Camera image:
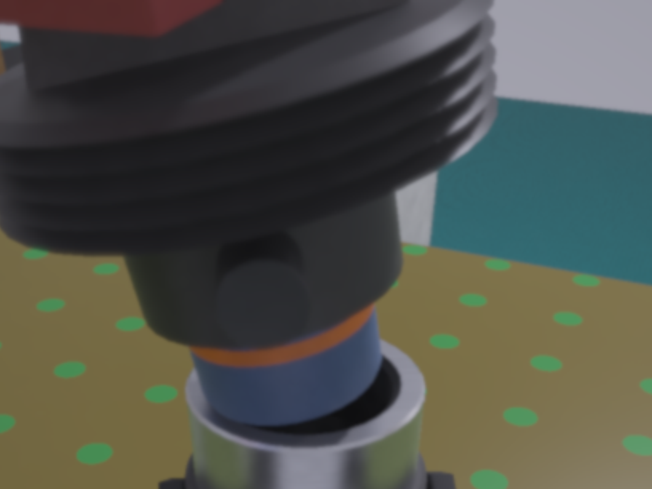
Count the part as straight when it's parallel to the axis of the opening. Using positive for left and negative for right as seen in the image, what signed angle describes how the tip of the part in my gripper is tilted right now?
-10.3°

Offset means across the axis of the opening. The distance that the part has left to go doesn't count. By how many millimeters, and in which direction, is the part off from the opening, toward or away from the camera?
2.7 mm toward the camera

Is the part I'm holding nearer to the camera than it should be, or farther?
It's nearer than it should be.

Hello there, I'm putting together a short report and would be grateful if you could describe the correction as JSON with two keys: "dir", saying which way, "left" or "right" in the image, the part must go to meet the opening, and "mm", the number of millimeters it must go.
{"dir": "right", "mm": 1.6}

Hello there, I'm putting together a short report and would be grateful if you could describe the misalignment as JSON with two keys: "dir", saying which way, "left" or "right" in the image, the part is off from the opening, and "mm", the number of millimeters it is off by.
{"dir": "left", "mm": 1.6}

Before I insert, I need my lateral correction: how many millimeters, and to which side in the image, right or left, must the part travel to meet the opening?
1.6 mm, right
